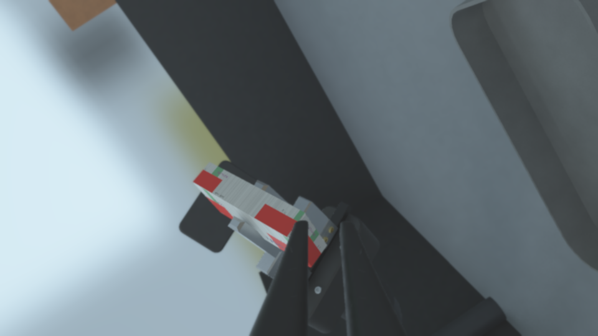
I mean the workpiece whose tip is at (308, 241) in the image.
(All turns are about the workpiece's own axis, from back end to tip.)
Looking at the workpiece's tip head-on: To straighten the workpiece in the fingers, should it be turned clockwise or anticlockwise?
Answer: Anticlockwise
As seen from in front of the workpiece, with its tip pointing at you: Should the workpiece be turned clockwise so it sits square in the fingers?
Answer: No
